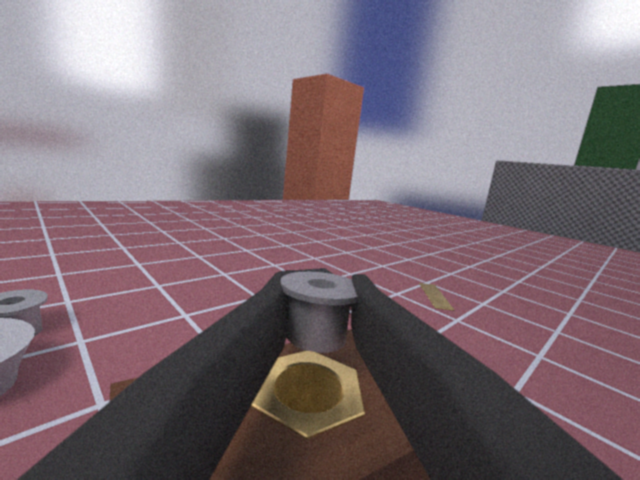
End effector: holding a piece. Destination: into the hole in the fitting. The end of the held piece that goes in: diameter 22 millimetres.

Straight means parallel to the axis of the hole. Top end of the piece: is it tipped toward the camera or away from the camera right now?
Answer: away
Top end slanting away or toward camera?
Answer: away
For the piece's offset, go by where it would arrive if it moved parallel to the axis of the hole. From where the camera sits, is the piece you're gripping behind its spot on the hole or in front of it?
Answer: Behind
